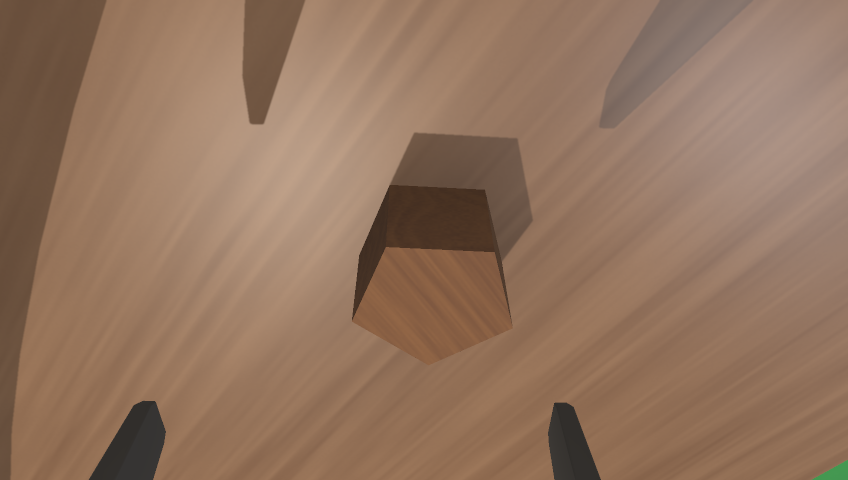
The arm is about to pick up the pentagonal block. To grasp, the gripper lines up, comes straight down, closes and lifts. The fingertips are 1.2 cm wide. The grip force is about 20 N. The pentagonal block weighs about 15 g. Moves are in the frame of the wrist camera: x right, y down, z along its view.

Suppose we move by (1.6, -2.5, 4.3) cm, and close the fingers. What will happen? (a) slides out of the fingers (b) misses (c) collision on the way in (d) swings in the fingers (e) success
e

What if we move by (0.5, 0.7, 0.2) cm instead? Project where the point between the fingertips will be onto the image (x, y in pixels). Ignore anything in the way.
(384, 453)

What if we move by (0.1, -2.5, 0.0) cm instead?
(362, 282)

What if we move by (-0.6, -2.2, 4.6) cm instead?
(351, 284)

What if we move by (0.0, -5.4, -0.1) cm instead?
(355, 126)
